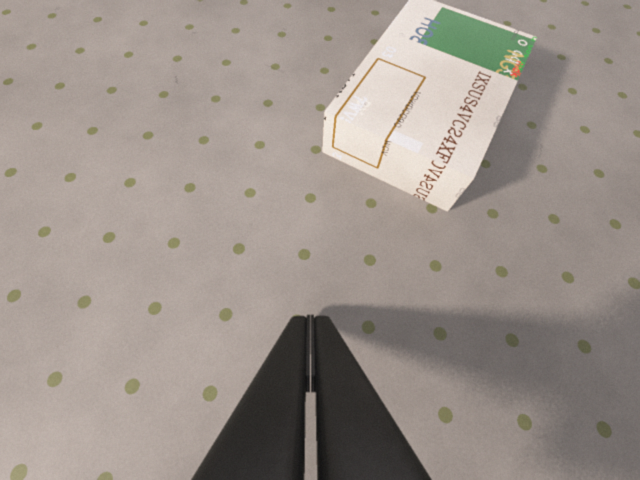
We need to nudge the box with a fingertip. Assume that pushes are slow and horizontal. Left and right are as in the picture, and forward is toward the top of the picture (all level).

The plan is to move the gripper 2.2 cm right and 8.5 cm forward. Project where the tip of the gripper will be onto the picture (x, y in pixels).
(358, 138)

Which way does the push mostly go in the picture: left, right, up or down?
up

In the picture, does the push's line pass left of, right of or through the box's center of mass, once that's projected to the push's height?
Left of it

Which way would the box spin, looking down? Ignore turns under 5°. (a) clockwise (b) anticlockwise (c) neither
a
